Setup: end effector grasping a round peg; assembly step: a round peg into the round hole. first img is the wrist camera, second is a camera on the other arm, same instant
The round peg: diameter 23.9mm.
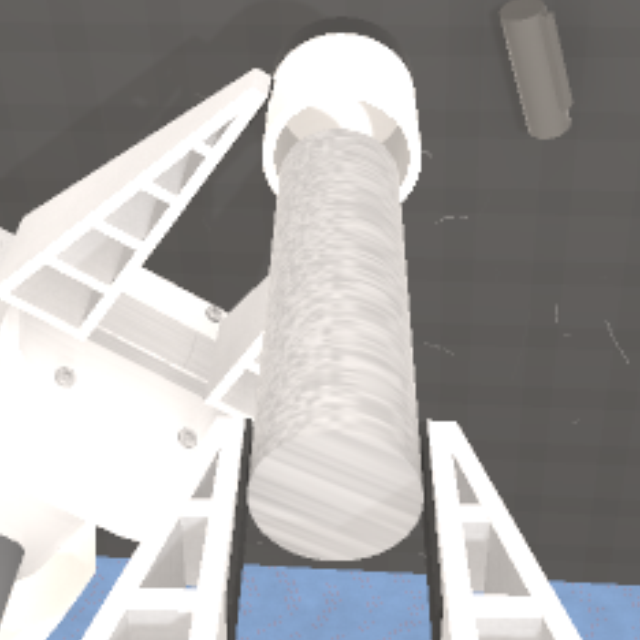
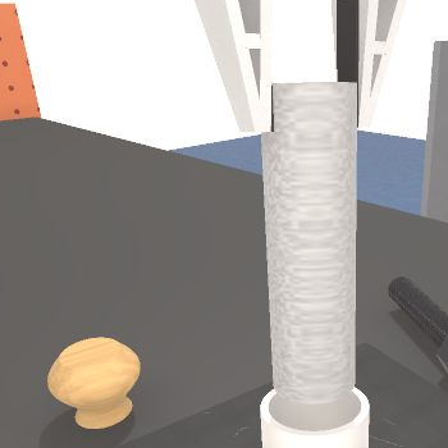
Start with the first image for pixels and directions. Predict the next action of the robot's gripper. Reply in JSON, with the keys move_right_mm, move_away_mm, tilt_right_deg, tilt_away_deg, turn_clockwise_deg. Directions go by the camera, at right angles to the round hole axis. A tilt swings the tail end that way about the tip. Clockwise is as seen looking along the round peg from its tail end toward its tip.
{"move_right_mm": 0.5, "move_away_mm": -0.6, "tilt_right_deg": 0, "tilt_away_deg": 0, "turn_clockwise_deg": 0}
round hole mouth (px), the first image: (341, 158)
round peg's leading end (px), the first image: (339, 181)
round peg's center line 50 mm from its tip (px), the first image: (337, 346)
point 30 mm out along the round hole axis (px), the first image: (341, 243)
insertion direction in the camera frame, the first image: [0.02, -0.45, 0.89]
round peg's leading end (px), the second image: (314, 383)
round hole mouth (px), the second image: (314, 404)
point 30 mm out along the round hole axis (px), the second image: (313, 311)
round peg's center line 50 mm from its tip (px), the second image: (310, 213)
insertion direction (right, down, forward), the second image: [0.01, 0.94, 0.33]
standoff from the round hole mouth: 7.7 mm
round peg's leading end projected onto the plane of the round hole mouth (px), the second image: (314, 406)
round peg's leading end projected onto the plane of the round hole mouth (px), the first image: (339, 161)
